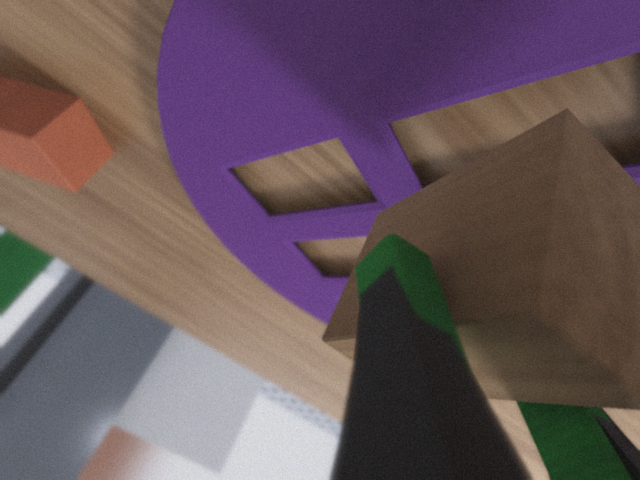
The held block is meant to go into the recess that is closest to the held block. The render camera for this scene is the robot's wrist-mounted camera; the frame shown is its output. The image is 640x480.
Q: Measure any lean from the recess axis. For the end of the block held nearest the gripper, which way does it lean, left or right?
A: left
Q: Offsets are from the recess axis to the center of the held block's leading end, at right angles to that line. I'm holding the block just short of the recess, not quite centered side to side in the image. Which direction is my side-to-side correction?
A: Rightward.
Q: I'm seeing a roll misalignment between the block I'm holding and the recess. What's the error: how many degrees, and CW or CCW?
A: 23.6° CCW
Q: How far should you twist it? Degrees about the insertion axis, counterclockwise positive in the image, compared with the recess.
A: -23.6
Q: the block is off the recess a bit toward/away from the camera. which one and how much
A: away, 3 mm
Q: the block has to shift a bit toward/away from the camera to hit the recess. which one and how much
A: toward, 3 mm
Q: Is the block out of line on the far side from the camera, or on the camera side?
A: On the far side from the camera, 3 mm.
